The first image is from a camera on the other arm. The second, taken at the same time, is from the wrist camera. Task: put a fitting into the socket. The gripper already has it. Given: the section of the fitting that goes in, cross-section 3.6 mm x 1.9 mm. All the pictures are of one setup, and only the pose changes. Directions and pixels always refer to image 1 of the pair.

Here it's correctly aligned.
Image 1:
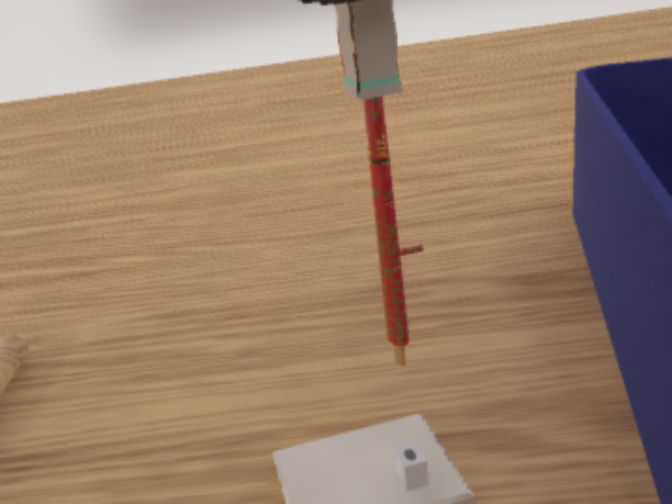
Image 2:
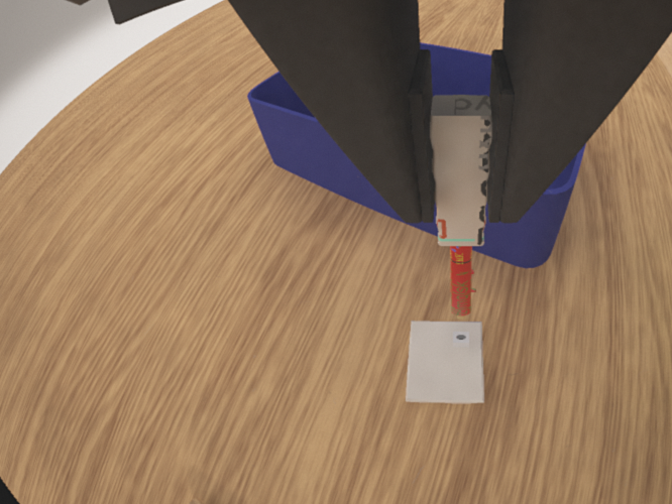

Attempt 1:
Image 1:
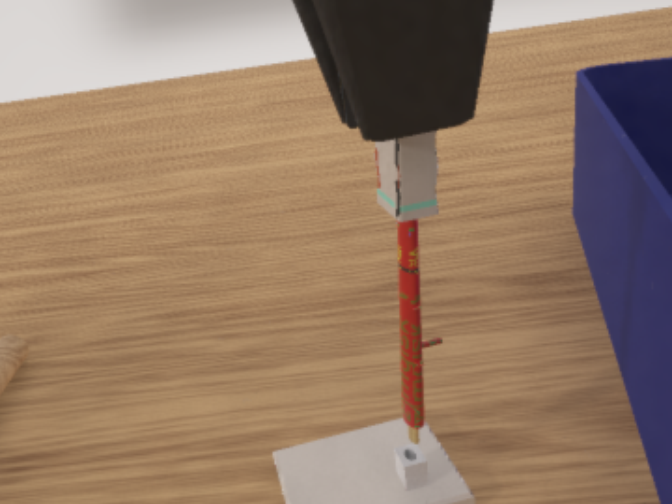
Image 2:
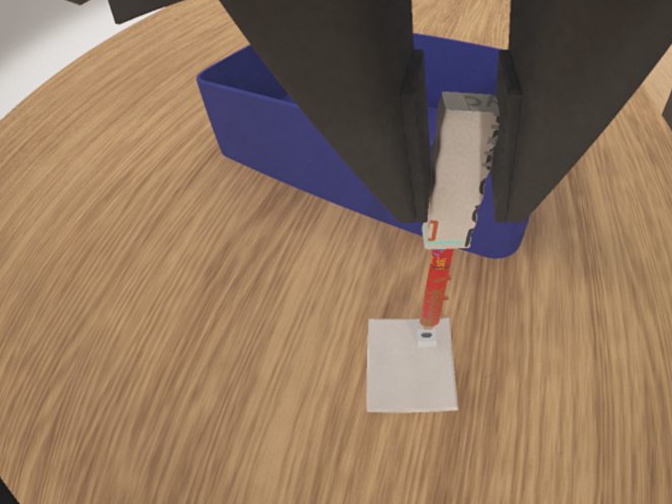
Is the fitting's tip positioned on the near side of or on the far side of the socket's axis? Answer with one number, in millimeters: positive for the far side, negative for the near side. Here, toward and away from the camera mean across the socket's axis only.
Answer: -0.3
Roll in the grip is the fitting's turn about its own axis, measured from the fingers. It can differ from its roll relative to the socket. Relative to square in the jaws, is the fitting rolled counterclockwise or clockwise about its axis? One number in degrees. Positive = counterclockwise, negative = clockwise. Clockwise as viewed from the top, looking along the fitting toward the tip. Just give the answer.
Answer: 10
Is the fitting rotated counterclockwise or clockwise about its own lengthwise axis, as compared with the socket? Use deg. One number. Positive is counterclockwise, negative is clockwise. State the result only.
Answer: 4

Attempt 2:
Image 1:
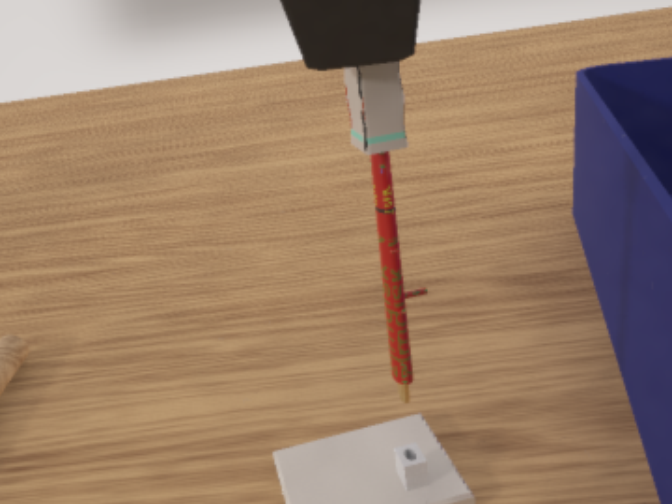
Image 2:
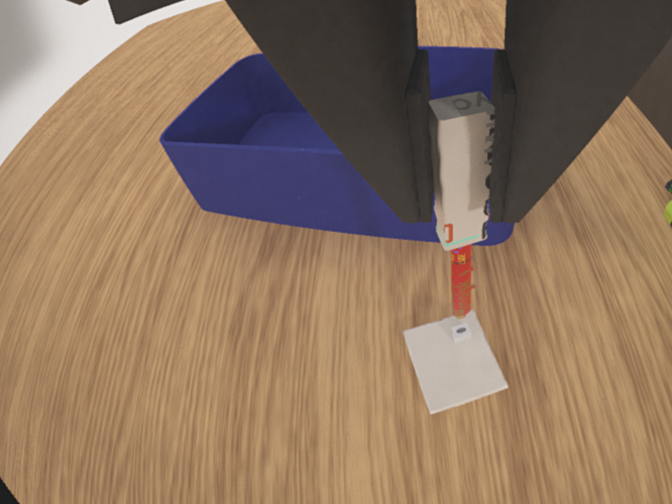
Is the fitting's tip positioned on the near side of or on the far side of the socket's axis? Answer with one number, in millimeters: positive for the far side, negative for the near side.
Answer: 0.0
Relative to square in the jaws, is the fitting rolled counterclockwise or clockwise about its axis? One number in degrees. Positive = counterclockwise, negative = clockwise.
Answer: 20
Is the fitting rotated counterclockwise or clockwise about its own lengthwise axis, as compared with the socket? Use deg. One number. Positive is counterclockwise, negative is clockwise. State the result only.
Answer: 0
